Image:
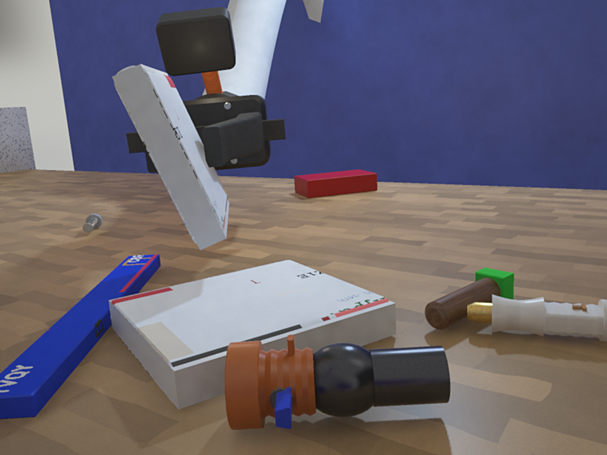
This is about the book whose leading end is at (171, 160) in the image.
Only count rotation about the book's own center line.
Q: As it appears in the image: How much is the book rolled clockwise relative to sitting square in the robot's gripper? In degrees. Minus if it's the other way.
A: -19
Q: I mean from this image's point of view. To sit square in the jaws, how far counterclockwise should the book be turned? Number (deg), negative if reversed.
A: -19
